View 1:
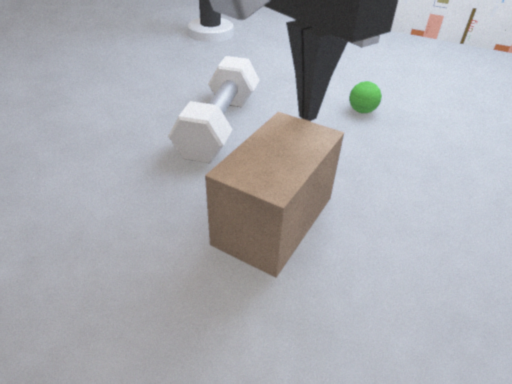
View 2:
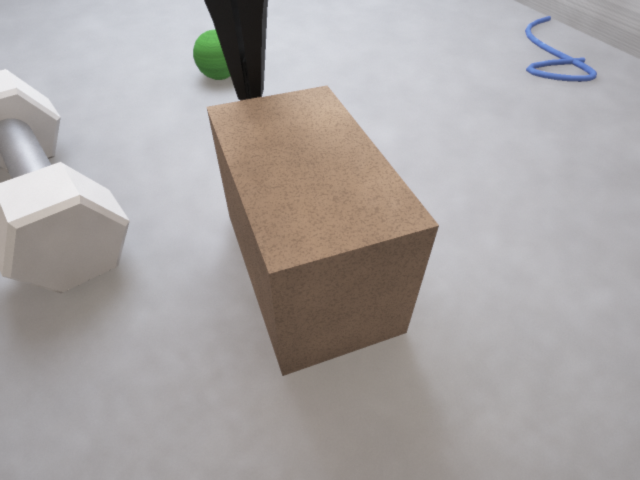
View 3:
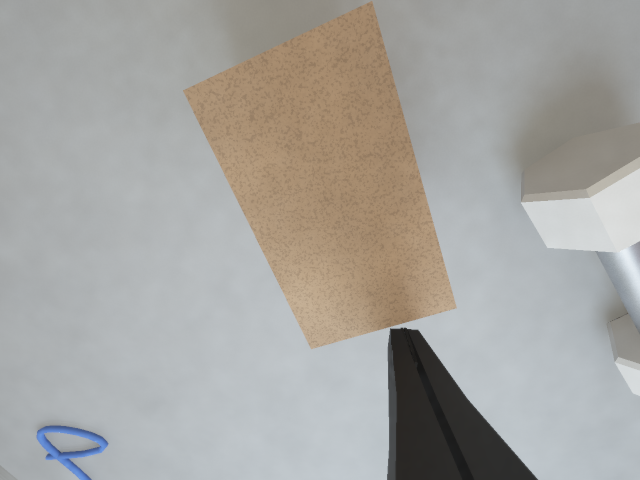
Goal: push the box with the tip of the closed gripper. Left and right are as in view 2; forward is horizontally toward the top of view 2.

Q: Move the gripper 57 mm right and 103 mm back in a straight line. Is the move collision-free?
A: No
